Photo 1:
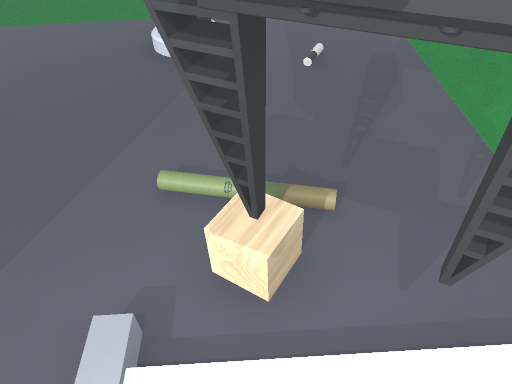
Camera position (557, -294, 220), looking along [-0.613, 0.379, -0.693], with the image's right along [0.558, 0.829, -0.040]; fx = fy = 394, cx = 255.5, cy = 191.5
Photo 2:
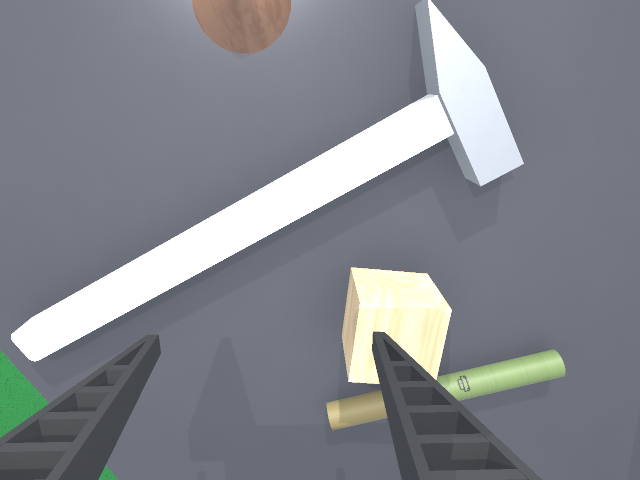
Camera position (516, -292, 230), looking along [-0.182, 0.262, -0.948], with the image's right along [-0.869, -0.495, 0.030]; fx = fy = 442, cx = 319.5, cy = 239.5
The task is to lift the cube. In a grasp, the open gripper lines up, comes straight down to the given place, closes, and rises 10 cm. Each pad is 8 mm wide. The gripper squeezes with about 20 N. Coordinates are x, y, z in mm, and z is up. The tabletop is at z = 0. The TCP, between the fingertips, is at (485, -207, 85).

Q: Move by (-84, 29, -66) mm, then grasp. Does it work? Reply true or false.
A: false

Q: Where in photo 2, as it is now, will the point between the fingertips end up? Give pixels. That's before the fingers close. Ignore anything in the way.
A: (385, 382)
